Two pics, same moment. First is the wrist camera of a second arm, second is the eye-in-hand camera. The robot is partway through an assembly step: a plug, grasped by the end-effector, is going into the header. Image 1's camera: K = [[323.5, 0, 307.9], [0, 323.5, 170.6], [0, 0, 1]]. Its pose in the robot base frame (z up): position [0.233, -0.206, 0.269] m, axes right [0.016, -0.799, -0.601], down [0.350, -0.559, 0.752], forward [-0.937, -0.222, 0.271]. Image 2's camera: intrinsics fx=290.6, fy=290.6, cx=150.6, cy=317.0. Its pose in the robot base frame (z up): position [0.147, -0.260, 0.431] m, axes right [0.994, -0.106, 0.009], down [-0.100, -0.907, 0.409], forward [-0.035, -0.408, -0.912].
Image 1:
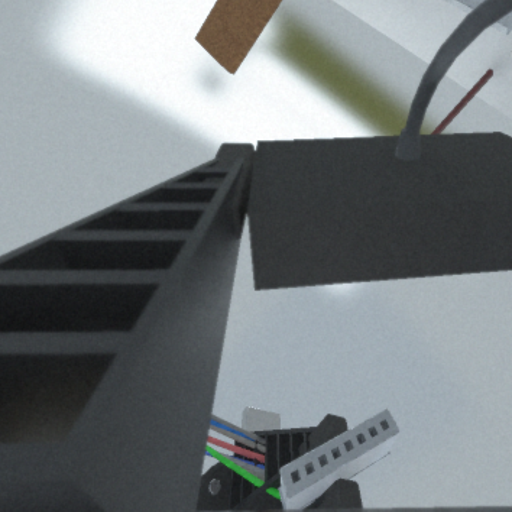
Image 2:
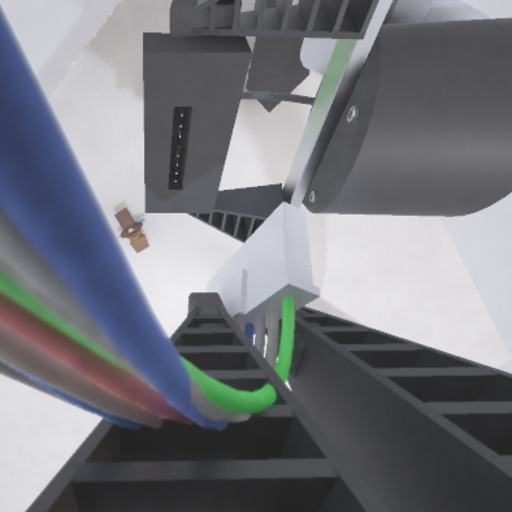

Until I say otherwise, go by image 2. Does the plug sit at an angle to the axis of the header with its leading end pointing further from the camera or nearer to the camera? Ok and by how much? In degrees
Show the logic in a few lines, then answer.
Leading end at (247, 254)
20 mm back along its center line: (244, 314)
If it were straight, that would be at (261, 316)
The difference has a component of 2.7 px nearer to the camera
At about 1.85 px/mm, that's 2.7 / 1.85 = 1.5 mm
Its back end leans asin(1.5 / 20) = 4° that way, so its leading end points further from the camera
Answer: 4° further

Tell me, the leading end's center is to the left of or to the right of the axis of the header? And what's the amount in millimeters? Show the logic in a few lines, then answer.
Leading end at (247, 254), header at (178, 153)
Gap along the axis ≈ 69.6 mm
Pushed straight in, it lands at (216, 117)
Its miss has a component of 43.6 px to the right
Scale that way ≈ 2.5 px/mm
Offset = 43.6 / 2.5 = 17.4 mm
Answer: 17.4 mm right

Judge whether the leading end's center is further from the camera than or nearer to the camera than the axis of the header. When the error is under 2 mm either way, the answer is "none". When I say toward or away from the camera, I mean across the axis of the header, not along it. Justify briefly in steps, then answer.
Image 2: leading end at (247, 254), header at (178, 153)
Image 1: leading end at (342, 449), header at (399, 216)
Let g be the gap along the axis, d the offset away from image 2's camera, and s the offset to the right in image 2
s ≈ 17.5 mm
In image 2 it looks 27.6 mm out along the axis: 0.54 g + 0.84 d - 0.09 s = 27.6
In image 1 it looks 69.4 mm out along the axis: 0.86 g - 0.06 d + 0.5 s = 69.4
Solving: g = 69.8 mm, d = -10.1 mm
Answer: nearer

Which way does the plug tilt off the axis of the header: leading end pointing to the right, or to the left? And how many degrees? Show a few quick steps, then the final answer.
Leading end at (247, 254)
20 mm back along its center line: (244, 314)
If it were straight, that would be at (261, 316)
The difference has a component of 16.7 px to the left
At about 4.25 px/mm, that's 16.7 / 4.25 = 3.9 mm
Its back end leans asin(3.9 / 20) = 11° that way, so its leading end points to the right
Answer: 11° right

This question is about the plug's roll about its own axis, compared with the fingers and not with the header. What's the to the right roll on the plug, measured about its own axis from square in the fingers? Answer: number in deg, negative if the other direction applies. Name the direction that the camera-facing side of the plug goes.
18

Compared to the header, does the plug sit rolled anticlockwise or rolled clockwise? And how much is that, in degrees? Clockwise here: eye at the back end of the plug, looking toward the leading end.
18° clockwise

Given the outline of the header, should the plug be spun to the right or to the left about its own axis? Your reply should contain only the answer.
left
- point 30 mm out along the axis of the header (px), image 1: (388, 306)
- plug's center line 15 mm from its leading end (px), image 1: (338, 463)
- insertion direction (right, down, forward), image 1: [0.00, -0.92, -0.40]
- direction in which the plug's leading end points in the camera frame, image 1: [0.03, -0.81, -0.58]
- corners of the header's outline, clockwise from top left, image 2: (173, 106), (192, 106), (182, 189), (168, 190)
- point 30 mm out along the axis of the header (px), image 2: (183, 200)
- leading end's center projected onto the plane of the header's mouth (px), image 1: (355, 255)

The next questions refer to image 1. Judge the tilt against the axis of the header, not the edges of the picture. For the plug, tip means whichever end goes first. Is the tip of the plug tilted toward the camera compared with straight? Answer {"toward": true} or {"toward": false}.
{"toward": true}
